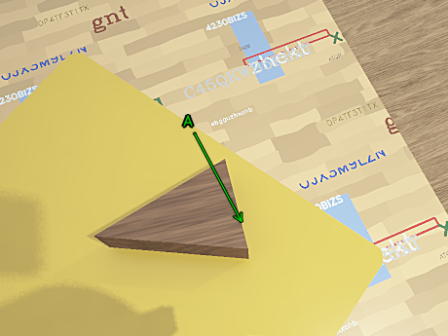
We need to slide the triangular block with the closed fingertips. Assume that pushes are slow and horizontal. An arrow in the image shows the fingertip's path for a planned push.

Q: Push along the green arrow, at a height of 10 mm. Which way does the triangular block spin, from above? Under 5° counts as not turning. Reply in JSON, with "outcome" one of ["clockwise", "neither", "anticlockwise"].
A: {"outcome": "clockwise"}
